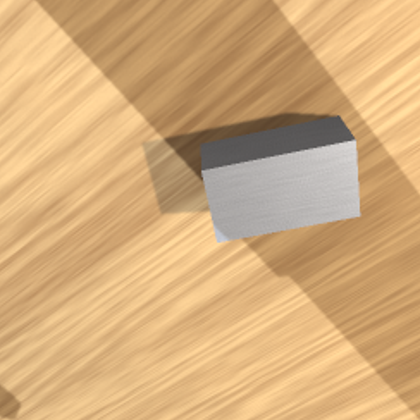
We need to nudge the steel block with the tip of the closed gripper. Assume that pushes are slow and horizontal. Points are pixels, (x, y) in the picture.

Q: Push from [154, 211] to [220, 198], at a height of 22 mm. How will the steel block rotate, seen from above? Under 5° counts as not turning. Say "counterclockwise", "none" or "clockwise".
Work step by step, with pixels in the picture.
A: In the picture, it goes mostly right.
The center of mass is at [278, 179]. Projected to the push's height, it's at [280, 186].
The push's line passes through the center of mass.
Pushing right, through the center of mass, slides it with almost no turn.
Answer: none
